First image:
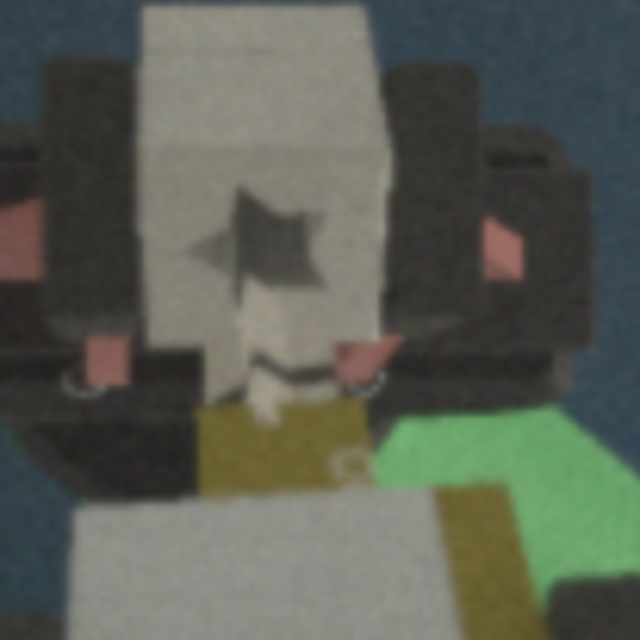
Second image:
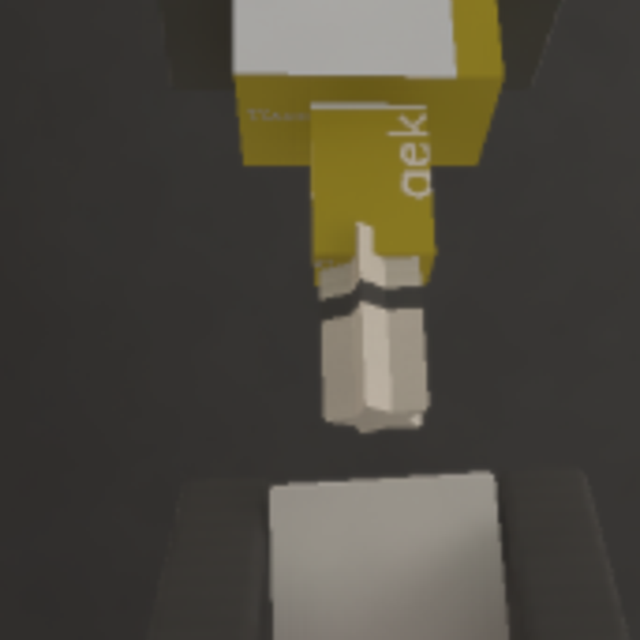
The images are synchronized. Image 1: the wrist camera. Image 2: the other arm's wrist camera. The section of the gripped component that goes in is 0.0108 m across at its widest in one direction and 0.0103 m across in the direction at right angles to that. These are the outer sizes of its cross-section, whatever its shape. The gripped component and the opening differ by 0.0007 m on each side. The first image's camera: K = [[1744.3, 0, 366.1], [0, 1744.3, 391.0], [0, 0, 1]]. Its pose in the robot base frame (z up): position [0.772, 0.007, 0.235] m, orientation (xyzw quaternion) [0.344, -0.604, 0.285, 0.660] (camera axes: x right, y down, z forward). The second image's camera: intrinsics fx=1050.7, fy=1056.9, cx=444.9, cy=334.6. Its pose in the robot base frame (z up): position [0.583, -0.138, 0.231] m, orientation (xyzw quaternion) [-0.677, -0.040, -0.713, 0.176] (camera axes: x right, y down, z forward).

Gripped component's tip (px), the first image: (270, 326)
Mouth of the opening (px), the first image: (263, 251)
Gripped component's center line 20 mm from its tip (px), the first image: (284, 472)
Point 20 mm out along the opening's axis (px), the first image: (272, 392)
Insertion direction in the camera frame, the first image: [-0.08, -0.61, 0.79]
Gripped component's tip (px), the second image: (380, 420)
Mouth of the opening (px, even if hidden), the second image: (380, 496)
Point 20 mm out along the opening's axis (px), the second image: (369, 310)
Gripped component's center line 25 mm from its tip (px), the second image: (369, 198)
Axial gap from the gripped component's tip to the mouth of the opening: 0.7 cm
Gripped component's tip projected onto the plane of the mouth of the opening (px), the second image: (384, 491)
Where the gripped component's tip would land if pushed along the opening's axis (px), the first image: (267, 278)

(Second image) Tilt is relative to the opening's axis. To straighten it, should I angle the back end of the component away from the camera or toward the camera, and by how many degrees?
Toward the camera, 2 degrees

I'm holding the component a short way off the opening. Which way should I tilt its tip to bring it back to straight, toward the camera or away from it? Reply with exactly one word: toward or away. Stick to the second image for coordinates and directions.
away

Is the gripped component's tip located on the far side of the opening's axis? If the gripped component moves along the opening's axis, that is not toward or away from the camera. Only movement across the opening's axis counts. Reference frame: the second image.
No
